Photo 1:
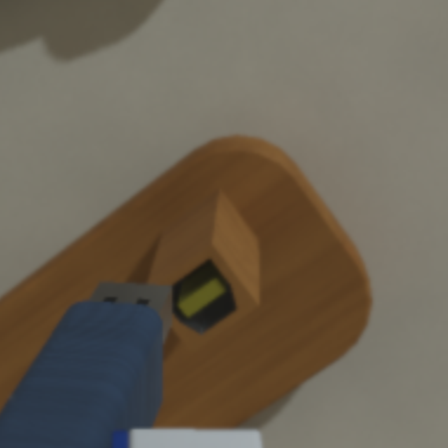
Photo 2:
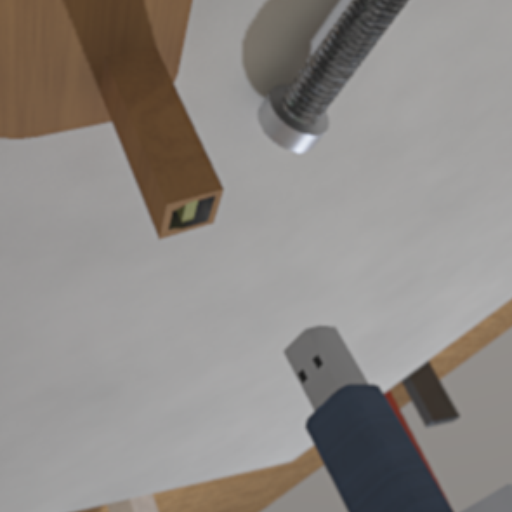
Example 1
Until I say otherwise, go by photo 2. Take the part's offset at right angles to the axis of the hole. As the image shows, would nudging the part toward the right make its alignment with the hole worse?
Yes
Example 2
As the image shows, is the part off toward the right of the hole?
Yes
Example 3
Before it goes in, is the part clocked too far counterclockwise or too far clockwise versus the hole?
clockwise
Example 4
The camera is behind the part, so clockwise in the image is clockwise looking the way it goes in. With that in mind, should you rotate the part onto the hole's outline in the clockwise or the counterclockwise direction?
Rotate it in the counterclockwise direction.
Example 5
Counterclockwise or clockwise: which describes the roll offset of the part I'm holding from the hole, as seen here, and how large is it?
Clockwise, 38.0°.
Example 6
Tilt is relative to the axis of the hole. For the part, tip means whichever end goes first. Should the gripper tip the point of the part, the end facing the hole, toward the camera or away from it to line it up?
Toward the camera
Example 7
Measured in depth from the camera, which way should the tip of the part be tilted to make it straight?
Toward the camera
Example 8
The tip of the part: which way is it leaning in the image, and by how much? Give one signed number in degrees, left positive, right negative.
2.7°
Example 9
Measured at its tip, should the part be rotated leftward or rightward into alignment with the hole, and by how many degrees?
Rightward, 2.7°
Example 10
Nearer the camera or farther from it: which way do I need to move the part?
Nearer the camera.
